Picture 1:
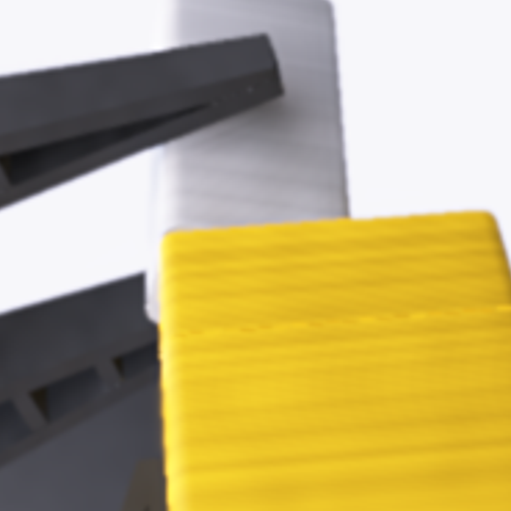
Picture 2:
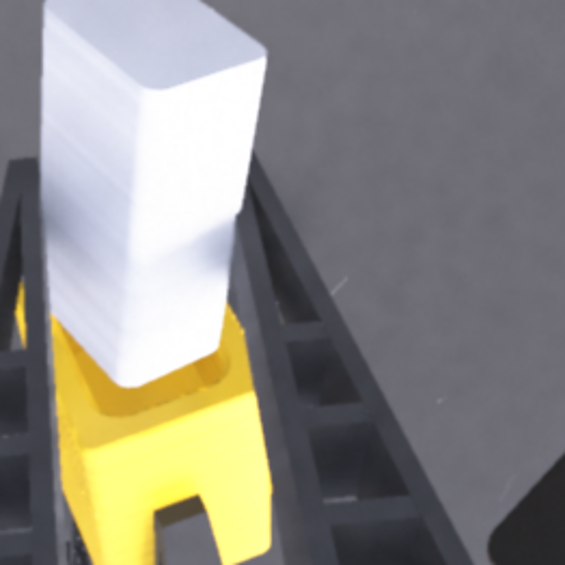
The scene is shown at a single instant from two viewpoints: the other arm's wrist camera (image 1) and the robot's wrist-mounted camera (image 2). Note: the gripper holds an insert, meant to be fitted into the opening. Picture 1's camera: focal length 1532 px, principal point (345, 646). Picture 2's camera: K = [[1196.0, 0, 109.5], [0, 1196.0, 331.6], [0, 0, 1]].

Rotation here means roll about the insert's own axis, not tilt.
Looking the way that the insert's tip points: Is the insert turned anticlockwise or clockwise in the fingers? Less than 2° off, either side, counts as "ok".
anticlockwise
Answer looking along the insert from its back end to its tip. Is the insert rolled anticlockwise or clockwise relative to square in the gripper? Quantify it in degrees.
anticlockwise, 30°
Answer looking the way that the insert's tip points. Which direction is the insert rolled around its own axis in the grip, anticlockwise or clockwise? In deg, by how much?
anticlockwise, 30°
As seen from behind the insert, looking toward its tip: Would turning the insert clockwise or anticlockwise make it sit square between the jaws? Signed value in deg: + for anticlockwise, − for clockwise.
-30
